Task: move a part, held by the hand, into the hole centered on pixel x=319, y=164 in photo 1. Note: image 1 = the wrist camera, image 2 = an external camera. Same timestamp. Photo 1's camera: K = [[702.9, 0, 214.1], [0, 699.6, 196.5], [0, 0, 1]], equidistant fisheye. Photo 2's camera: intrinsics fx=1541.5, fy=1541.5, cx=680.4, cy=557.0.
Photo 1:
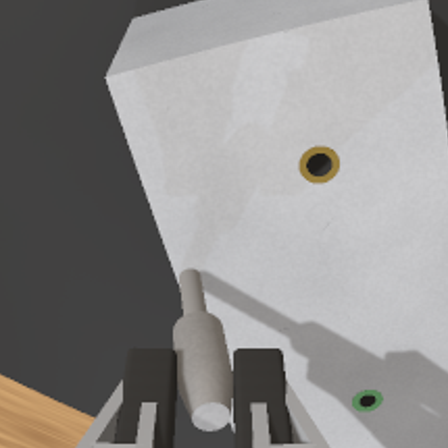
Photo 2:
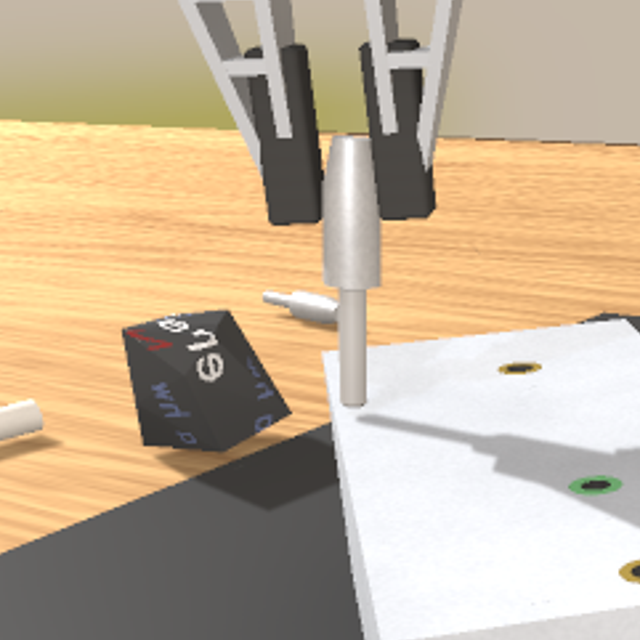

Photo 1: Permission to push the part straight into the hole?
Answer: No. Tilt the part's rear end 6 degrees left and 3 degrees farther from the camera, pivoting on its leading end. Shift the part 24.8 mm right and 19.4 mm closer to the camera. Then push it straight in.
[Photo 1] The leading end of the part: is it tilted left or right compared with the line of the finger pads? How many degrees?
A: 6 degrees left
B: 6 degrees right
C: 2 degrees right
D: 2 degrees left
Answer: A
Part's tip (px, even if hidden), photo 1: (189, 276)
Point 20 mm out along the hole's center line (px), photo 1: (337, 223)
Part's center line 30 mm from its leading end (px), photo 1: (205, 378)
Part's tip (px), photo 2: (353, 405)
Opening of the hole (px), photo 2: (519, 368)
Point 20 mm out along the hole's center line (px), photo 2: (508, 245)
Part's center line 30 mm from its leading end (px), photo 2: (351, 199)
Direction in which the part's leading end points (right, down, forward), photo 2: [-0.06, 0.94, 0.33]
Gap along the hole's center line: 1.6 mm
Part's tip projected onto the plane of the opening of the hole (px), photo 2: (354, 415)
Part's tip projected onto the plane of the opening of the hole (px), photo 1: (189, 271)
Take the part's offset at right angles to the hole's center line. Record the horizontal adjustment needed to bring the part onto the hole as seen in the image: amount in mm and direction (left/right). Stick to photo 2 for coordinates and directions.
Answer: 26.0 mm right
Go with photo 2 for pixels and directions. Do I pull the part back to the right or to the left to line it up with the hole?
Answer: right
